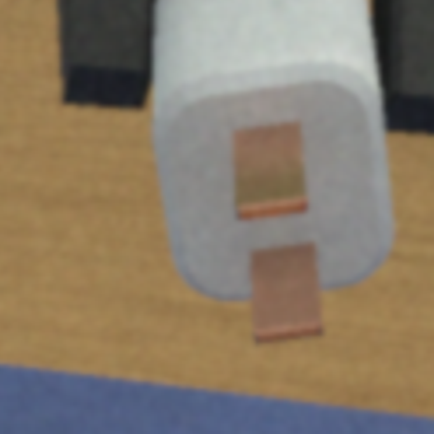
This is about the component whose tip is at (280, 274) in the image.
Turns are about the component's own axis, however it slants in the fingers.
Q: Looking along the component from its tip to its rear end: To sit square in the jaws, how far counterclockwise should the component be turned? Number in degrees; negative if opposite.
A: -15.7
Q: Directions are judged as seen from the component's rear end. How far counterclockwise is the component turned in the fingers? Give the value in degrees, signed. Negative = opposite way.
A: -15.7
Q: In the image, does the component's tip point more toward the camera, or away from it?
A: toward
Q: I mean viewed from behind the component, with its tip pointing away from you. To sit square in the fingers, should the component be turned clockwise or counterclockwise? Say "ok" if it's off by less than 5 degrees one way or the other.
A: counterclockwise
